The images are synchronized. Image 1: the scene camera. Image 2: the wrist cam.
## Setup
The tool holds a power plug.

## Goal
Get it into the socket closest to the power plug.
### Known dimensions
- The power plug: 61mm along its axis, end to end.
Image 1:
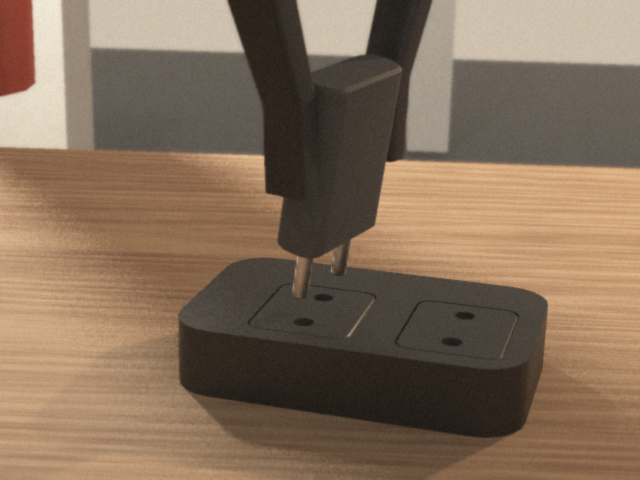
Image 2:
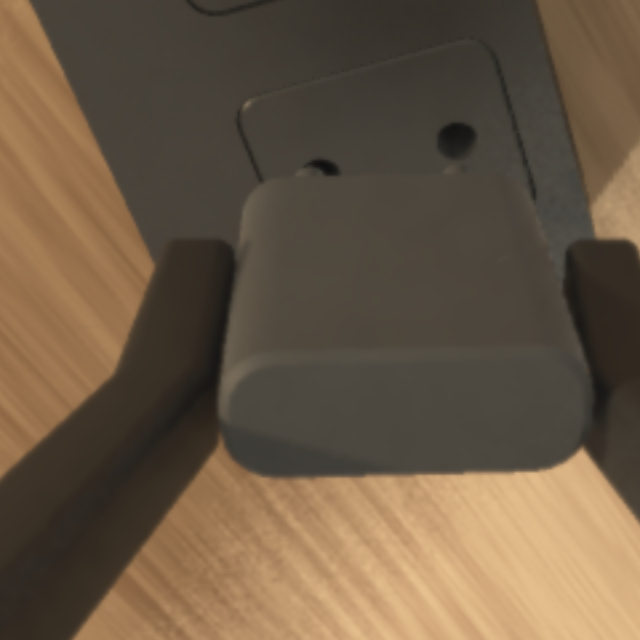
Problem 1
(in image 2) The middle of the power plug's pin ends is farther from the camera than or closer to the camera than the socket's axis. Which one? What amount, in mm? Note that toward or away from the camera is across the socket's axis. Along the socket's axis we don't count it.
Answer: closer, 1.3 mm

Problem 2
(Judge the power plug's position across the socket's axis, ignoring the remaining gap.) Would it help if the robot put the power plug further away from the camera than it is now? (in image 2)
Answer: Yes

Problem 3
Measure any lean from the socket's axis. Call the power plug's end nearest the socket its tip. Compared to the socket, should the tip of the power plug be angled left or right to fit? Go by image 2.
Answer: Right.

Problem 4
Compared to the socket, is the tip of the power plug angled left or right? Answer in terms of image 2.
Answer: Left.

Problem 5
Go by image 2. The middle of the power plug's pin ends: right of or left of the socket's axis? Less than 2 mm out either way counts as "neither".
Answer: neither

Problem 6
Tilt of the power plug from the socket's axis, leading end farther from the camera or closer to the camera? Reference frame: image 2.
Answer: farther

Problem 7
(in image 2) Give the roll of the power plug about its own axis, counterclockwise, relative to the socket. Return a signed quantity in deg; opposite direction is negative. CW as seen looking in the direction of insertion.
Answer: -17

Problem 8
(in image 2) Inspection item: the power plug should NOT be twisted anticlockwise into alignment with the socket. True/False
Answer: False
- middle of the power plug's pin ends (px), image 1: (319, 284)
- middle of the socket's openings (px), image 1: (313, 309)
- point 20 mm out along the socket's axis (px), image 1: (315, 240)
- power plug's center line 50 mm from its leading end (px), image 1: (346, 112)
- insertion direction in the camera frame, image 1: [-0.02, 0.95, 0.32]
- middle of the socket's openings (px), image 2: (388, 159)
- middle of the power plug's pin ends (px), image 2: (384, 179)
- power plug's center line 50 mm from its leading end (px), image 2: (401, 361)
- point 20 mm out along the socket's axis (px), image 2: (387, 240)
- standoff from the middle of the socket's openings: 7.5 mm
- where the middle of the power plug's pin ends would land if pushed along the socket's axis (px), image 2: (384, 151)
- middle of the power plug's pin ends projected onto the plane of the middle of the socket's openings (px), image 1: (318, 310)
